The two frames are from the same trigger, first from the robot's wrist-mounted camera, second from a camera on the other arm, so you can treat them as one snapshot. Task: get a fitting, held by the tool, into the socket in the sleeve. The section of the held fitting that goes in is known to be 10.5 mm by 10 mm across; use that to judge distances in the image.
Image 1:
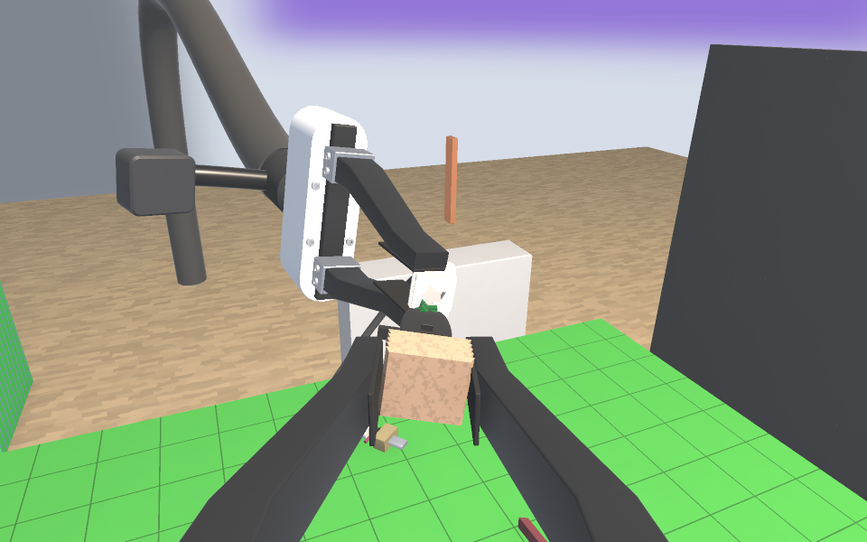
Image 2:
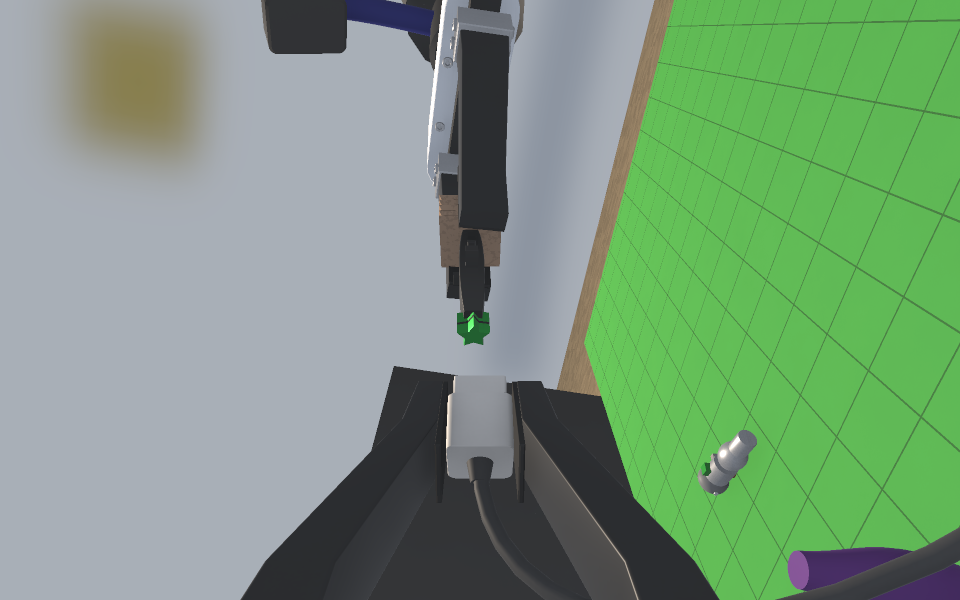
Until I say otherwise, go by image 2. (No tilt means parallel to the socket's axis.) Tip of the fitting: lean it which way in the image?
Left
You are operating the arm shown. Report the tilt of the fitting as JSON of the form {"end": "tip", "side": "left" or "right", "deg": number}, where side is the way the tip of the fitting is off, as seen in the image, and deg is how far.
{"end": "tip", "side": "right", "deg": 2}
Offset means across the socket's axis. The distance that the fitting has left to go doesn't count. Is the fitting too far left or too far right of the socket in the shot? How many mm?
Left, 2 mm
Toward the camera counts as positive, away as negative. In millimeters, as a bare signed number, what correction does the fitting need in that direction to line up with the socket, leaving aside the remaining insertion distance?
-3
